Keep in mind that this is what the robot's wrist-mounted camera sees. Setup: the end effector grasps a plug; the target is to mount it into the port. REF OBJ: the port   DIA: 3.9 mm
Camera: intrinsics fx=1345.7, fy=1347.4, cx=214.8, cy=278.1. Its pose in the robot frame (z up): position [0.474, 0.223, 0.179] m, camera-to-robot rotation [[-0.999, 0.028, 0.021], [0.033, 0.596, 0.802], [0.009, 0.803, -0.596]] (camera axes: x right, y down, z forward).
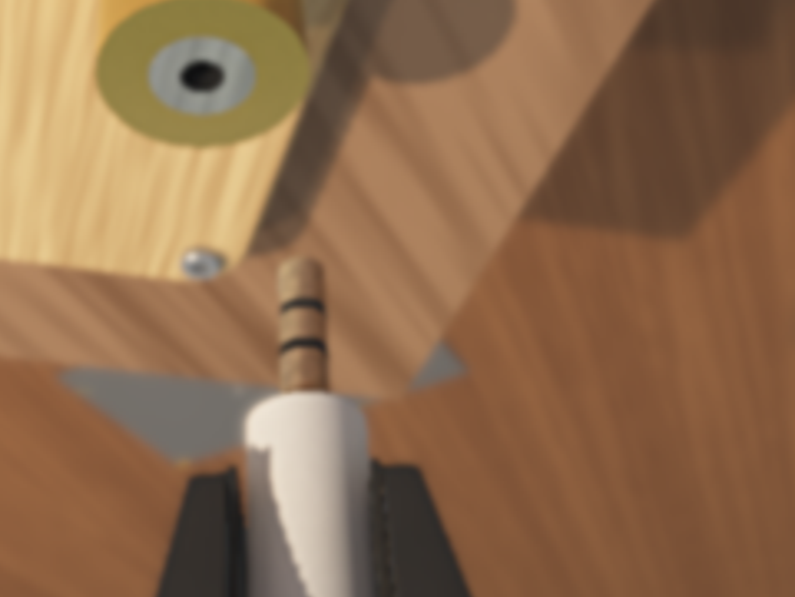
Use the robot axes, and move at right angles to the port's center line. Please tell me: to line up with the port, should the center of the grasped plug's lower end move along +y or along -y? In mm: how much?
2.2 mm -y
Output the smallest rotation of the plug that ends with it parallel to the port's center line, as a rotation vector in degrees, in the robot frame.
[-1, -1, 0]
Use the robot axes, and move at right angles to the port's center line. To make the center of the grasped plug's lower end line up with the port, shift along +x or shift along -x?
+x
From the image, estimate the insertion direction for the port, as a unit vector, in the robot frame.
[0.00, 0.00, -1.00]
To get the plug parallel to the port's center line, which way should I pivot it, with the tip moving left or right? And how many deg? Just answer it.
1° left
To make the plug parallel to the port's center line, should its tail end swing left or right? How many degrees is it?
1° right
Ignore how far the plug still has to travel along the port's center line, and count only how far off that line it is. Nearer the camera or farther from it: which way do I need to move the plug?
Nearer the camera.
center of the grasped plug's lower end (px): [301, 266]
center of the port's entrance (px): [202, 76]
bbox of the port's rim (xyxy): [178, 59, 225, 93]
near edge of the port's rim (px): [201, 59]
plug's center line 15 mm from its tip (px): [306, 437]
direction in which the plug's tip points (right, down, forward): [0.02, -0.79, 0.61]
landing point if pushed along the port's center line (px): [291, 92]
